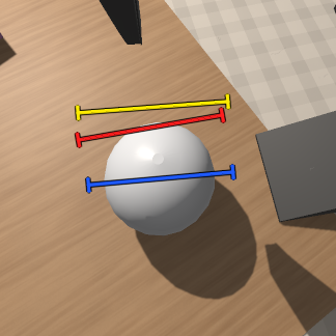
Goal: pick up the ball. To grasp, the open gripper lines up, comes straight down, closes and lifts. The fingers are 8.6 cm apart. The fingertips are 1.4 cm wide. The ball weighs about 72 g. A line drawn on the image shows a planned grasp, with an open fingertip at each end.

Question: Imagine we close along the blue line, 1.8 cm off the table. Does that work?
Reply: Yes
